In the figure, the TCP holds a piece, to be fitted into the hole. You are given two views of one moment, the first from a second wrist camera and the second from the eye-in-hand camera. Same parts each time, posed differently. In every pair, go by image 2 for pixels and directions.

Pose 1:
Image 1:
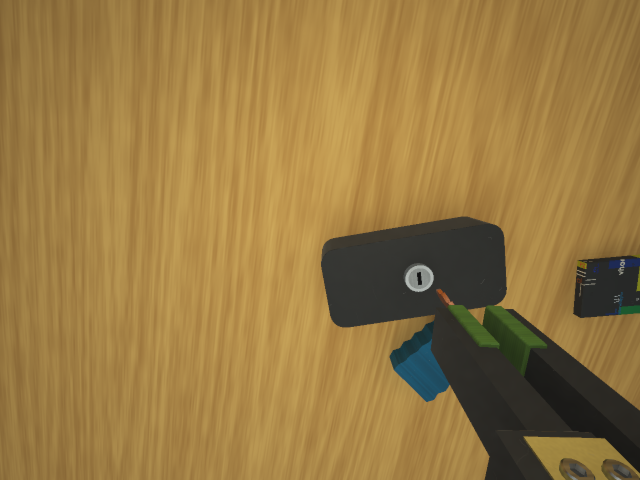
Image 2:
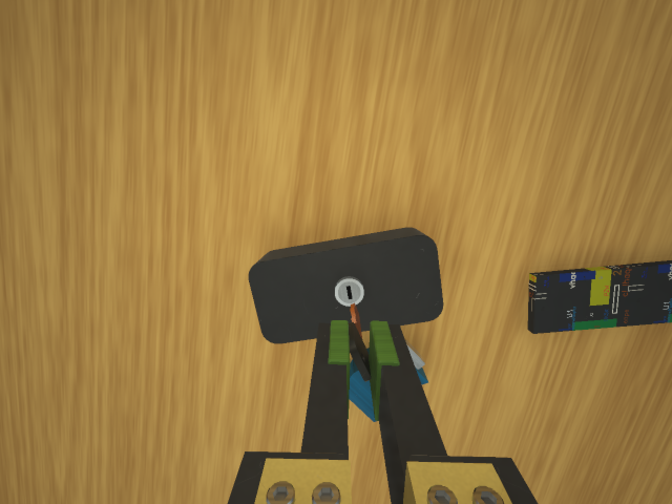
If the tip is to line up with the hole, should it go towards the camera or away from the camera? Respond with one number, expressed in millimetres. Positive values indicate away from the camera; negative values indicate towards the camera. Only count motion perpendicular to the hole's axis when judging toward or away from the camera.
3

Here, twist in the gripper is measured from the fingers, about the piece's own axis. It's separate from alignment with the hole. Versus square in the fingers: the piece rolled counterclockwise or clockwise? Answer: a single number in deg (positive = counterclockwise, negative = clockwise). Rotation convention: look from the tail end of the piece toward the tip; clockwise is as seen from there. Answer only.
25

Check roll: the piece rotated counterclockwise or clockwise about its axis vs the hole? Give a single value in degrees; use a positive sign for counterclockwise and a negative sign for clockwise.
14
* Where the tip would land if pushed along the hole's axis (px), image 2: (352, 288)
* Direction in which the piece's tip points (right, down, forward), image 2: [0.00, -0.29, 0.96]

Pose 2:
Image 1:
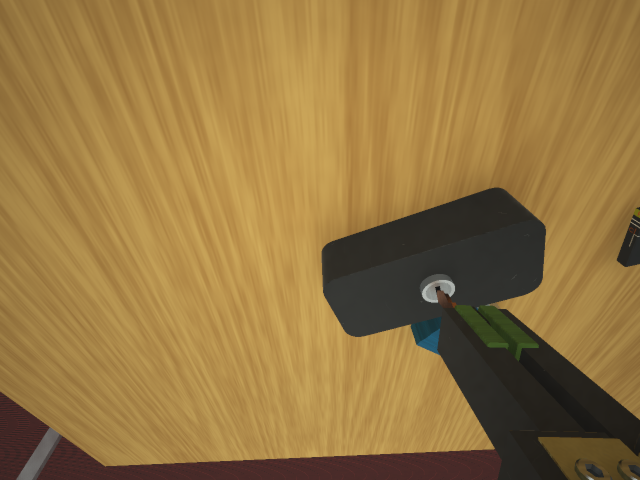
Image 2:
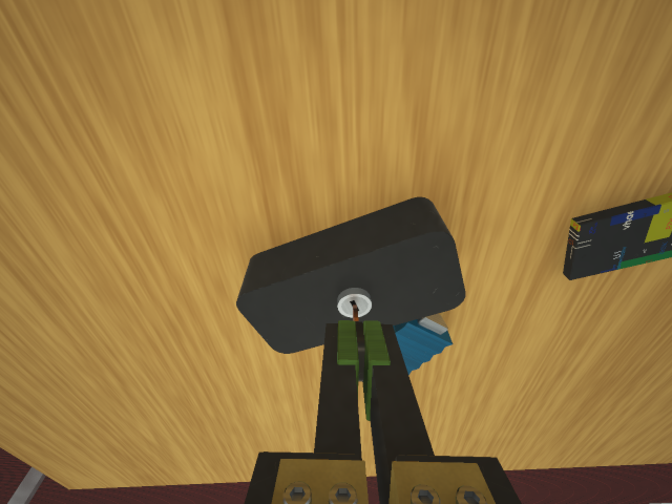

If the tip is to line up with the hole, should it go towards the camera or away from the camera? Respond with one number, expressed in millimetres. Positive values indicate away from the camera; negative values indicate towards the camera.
0

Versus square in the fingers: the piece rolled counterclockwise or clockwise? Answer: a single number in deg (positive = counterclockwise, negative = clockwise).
0

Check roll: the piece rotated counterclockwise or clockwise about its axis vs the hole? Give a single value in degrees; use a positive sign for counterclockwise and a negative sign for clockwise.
-23
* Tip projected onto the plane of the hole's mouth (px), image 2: (354, 306)
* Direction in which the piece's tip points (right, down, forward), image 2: [0.02, -0.27, 0.96]

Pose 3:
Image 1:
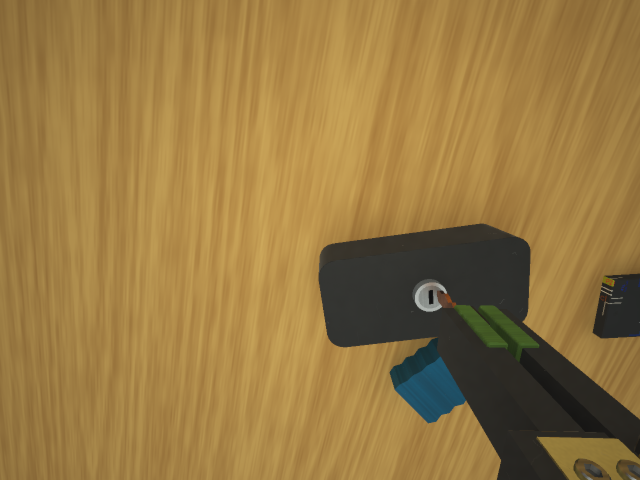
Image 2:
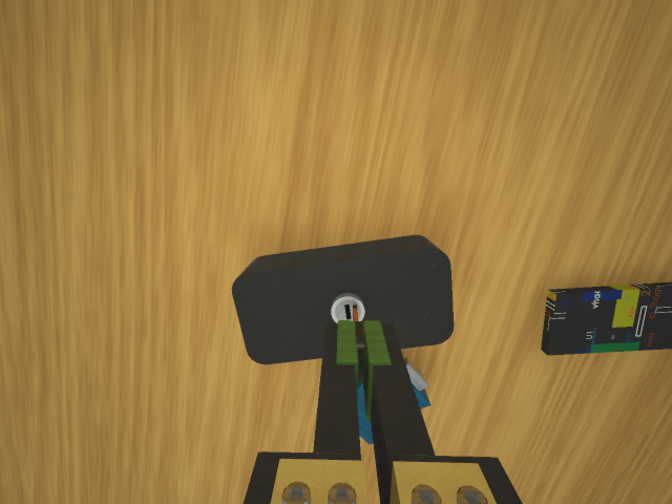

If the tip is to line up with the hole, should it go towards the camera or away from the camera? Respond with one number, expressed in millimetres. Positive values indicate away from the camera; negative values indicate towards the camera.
3

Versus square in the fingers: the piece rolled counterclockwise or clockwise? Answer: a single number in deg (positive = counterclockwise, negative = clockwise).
1

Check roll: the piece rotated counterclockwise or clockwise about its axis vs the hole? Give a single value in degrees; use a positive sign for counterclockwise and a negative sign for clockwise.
-8
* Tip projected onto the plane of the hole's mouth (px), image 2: (354, 305)
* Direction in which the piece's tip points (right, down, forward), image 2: [0.02, -0.27, 0.96]
